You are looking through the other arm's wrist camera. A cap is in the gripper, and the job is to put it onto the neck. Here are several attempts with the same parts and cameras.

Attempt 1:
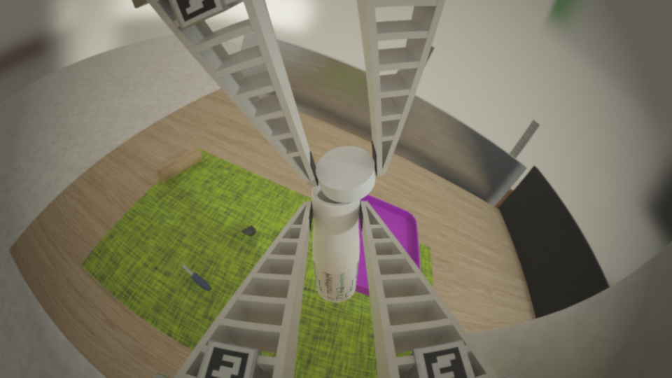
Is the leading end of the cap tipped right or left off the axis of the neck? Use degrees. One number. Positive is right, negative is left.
+9

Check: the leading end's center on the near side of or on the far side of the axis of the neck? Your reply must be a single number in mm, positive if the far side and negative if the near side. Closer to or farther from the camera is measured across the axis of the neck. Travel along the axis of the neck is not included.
+0.9

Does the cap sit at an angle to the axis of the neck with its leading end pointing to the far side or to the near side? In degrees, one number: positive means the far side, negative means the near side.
+18

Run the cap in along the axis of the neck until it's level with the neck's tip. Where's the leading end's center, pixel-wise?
[347, 190]

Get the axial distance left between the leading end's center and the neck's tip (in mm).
7.6 mm

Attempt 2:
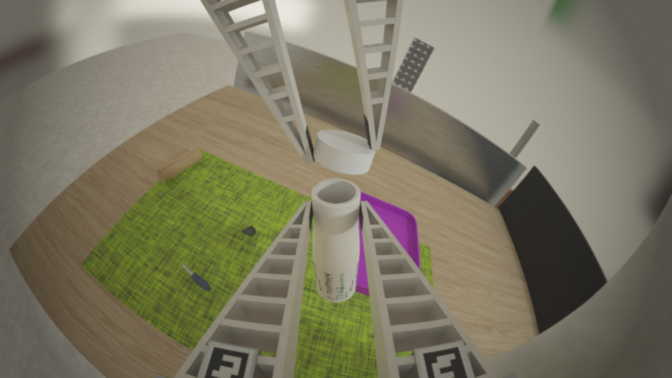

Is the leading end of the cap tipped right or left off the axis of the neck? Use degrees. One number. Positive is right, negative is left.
-14

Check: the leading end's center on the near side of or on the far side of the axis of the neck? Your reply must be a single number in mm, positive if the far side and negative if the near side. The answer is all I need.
+0.9

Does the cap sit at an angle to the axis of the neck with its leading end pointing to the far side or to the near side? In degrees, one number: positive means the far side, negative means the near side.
-4

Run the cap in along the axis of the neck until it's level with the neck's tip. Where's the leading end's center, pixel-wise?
[341, 190]

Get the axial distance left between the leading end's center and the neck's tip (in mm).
20.4 mm

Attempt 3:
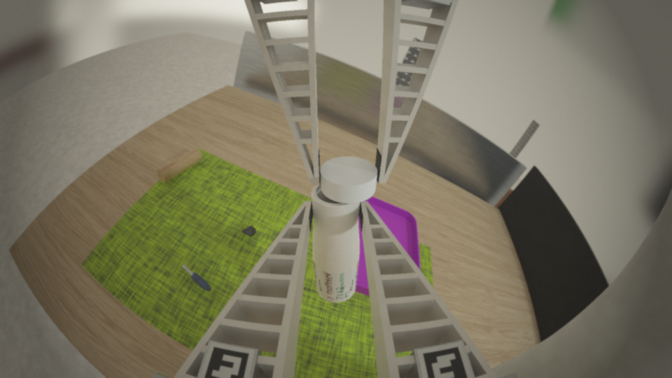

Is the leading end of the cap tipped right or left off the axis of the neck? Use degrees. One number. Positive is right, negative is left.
0

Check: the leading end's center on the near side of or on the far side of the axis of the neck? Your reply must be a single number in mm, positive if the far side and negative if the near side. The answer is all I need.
+0.7

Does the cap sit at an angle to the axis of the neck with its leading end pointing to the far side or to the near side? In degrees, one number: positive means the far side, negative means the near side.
0

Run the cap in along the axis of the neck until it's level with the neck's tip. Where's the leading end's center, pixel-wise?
[348, 190]

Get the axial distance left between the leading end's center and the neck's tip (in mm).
2.9 mm

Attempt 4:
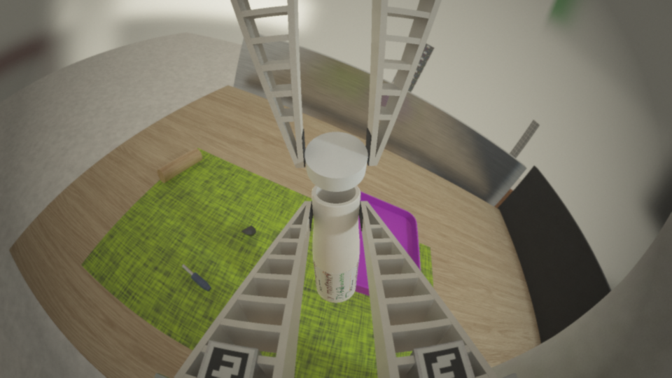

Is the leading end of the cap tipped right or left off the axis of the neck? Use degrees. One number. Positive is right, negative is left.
0

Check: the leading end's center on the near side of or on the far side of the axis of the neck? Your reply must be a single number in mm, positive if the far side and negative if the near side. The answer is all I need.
-2.1

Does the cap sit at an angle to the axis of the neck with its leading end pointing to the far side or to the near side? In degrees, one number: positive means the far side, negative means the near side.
+21

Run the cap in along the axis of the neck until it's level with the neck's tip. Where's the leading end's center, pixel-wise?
[336, 193]

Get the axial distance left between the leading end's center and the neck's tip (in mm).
17.3 mm

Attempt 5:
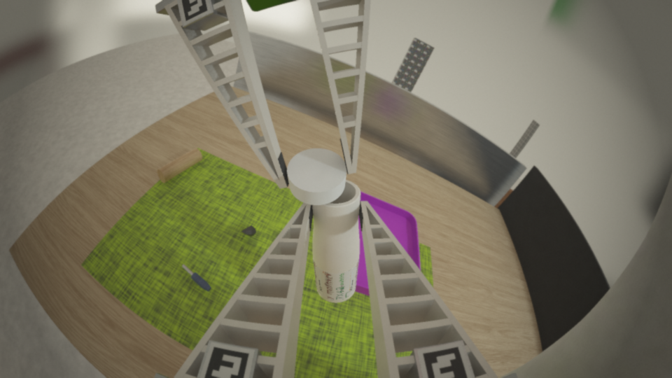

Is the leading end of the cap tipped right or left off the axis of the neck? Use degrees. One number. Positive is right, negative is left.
-2

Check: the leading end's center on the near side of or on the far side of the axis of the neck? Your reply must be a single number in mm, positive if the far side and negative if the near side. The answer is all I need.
-0.4

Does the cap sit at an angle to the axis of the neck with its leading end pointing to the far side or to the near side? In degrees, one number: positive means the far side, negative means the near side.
+17

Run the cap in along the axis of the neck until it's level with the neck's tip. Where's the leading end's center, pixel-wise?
[317, 192]

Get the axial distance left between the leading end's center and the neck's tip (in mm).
7.0 mm

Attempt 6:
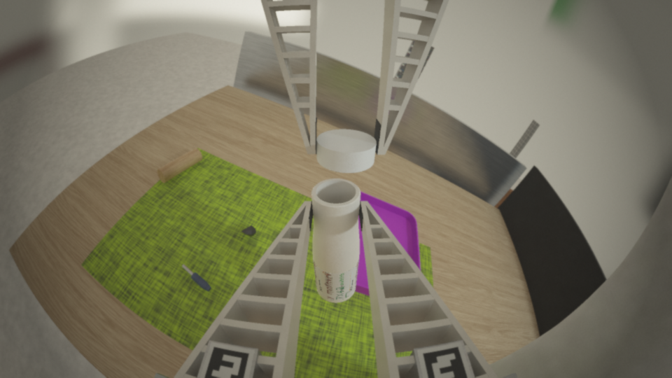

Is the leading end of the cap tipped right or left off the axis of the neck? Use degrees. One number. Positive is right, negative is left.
-2

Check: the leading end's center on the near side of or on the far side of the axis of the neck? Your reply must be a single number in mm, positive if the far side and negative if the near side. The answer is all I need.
+4.0

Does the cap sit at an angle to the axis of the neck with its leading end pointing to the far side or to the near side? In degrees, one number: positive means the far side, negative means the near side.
0

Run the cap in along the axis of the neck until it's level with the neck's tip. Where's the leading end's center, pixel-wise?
[344, 187]

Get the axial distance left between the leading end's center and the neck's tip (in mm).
19.7 mm

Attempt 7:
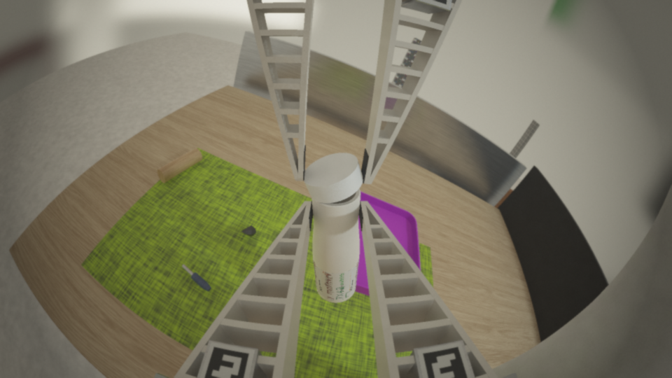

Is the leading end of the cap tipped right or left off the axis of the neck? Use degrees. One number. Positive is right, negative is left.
+17

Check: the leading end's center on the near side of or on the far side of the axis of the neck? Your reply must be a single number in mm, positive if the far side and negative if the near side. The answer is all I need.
-0.2

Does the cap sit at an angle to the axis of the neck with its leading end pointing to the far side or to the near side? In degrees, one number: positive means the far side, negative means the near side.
+1

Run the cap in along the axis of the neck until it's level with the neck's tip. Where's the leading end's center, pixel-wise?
[336, 191]

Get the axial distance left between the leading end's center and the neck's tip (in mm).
4.8 mm

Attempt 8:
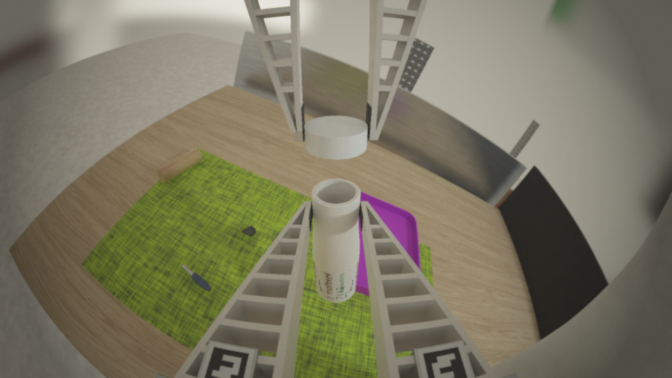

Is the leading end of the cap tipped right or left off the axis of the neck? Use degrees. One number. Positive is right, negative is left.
0

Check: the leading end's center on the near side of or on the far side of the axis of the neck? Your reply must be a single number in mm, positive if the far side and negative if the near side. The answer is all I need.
0.0

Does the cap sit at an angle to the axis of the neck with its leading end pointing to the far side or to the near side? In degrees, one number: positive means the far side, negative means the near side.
0

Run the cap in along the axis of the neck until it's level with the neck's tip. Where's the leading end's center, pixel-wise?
[336, 191]

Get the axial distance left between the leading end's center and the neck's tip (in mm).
29.5 mm
